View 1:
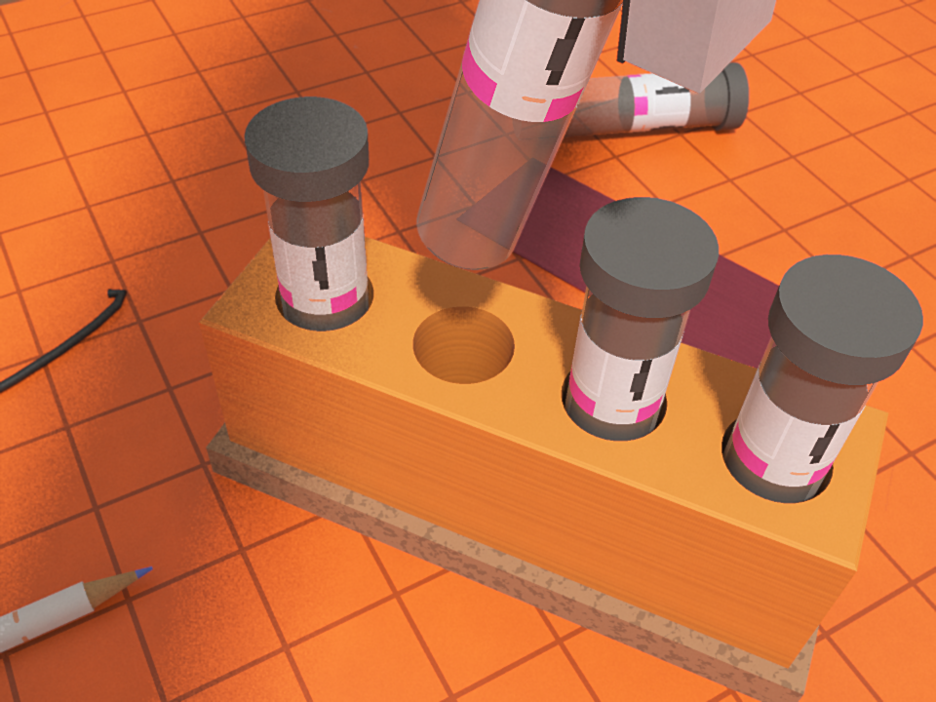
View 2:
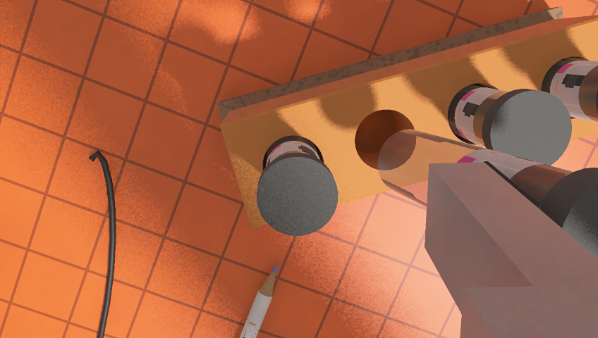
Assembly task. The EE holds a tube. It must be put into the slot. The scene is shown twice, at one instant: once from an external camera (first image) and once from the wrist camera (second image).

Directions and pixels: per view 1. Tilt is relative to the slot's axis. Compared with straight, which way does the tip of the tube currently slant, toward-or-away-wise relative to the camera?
Away from the camera
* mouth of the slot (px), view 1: [463, 344]
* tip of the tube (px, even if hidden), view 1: [466, 230]
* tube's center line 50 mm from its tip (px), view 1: [533, 46]
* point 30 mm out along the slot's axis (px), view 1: [467, 253]
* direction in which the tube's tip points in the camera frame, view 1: [-0.22, 0.51, 0.83]
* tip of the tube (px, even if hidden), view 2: [406, 160]
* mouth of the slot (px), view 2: [385, 140]
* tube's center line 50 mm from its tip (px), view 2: [495, 195]
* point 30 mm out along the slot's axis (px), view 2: [401, 153]
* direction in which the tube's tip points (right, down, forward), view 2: [-0.28, -0.19, 0.94]
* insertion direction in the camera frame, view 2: [-0.04, -0.20, 0.98]
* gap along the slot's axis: 37.3 mm
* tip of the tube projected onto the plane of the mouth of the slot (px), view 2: [385, 142]
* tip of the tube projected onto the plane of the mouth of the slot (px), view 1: [461, 346]
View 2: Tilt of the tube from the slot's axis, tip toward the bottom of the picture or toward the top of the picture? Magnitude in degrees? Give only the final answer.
down, 1 degree
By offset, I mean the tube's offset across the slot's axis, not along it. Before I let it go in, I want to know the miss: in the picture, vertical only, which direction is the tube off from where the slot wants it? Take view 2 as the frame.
Down
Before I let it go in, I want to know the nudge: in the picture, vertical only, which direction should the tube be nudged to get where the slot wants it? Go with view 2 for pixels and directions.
Up
